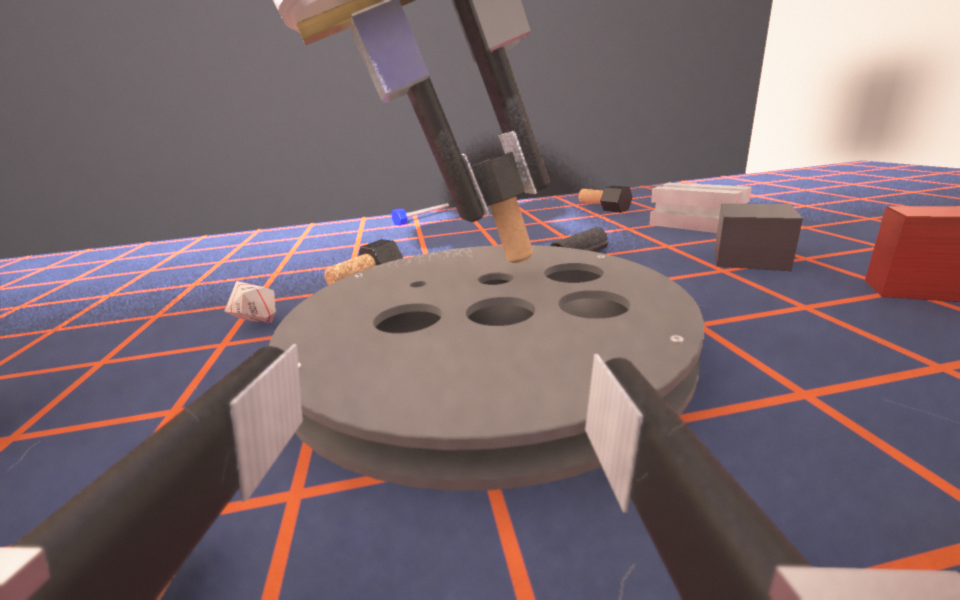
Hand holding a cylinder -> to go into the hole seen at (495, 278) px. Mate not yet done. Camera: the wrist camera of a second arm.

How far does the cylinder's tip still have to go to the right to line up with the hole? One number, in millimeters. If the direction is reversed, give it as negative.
-13.7
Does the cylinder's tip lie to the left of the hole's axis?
no
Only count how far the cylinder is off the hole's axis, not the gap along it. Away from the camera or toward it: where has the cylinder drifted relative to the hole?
Away from it
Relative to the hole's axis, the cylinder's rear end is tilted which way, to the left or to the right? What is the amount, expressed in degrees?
15° left
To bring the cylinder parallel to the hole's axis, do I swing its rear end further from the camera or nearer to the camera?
nearer
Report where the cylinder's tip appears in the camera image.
[521, 259]
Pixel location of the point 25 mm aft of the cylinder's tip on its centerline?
[506, 212]
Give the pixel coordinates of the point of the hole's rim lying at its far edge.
[495, 272]
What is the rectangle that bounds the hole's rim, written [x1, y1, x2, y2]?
[478, 272, 512, 284]
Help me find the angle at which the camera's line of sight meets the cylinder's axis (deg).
79
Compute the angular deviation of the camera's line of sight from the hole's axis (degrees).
70
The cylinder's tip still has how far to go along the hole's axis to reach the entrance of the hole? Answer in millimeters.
8.1 mm
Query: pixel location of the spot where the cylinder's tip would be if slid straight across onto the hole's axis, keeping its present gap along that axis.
[494, 263]
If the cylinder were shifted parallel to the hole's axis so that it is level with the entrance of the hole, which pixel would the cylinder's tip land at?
[522, 274]
